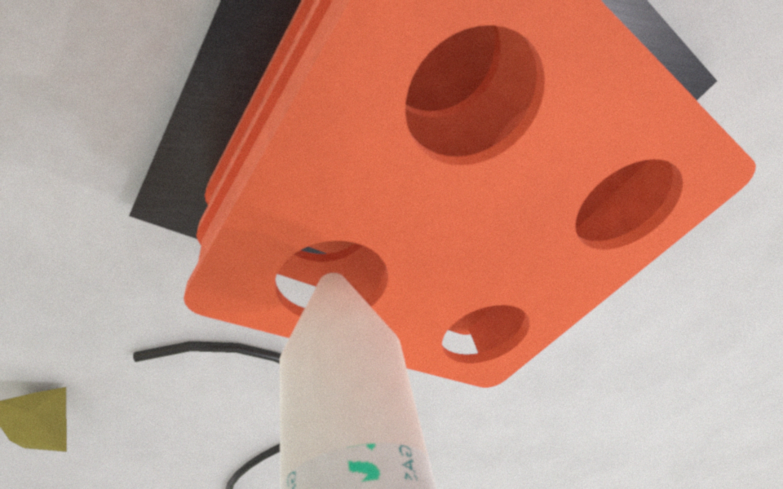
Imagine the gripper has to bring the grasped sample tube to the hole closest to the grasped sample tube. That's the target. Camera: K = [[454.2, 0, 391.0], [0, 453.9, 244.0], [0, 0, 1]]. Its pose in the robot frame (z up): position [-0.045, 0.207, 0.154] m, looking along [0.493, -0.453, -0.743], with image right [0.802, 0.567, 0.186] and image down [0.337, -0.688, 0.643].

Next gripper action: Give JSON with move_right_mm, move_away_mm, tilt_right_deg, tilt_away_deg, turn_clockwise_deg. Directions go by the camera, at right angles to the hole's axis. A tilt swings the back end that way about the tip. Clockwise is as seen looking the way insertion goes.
{"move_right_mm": 0.1, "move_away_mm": 0.8, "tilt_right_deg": 0, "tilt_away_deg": 0, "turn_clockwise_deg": 0}
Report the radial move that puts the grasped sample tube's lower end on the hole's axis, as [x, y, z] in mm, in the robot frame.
[0.6, -0.5, 0.0]
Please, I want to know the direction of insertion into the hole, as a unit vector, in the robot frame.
[0.00, 0.00, -1.00]
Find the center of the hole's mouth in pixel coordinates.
(332, 283)
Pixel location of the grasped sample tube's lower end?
(332, 282)
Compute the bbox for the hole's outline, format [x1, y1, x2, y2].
[275, 240, 388, 321]
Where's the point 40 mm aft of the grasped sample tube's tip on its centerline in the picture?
(353, 448)
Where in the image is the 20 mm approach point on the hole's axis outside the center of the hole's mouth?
(341, 353)
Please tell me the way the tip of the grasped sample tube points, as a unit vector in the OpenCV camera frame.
[-0.19, -0.64, 0.74]
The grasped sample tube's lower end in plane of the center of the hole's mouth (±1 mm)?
yes
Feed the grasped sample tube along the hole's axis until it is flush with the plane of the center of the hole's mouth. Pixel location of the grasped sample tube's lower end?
(332, 281)
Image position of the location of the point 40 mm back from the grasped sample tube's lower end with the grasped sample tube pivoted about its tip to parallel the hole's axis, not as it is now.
(353, 448)
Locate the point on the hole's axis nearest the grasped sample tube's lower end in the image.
(333, 284)
